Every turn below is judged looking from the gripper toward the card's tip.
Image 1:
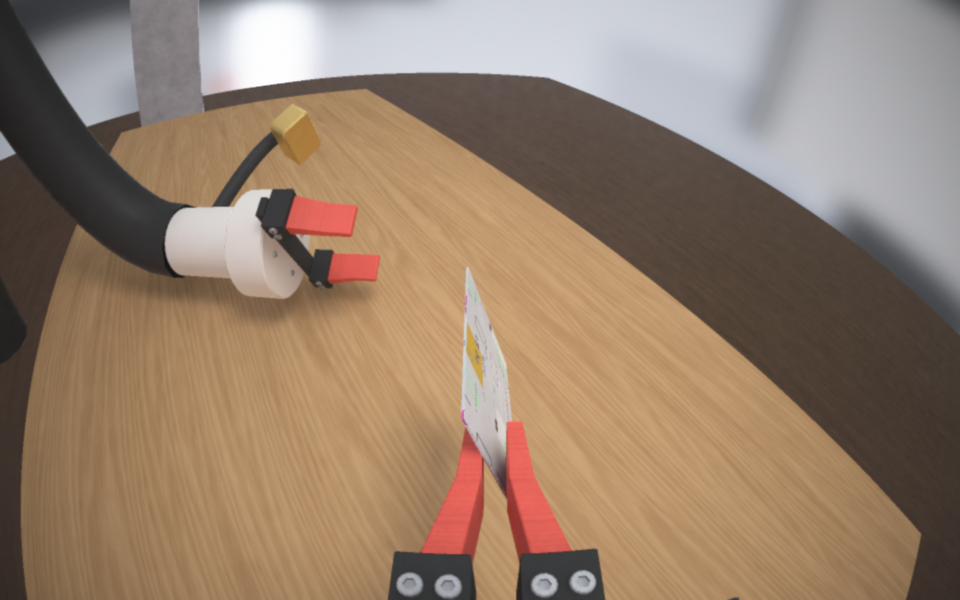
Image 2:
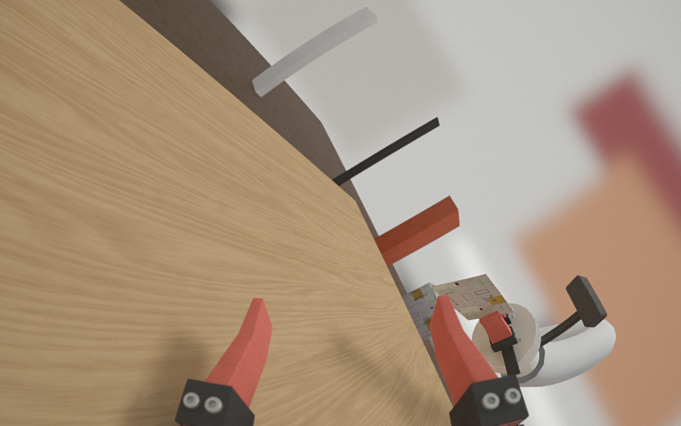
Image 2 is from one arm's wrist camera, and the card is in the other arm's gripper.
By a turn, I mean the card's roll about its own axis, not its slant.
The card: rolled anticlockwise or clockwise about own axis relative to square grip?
Anticlockwise

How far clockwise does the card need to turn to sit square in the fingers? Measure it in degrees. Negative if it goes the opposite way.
17
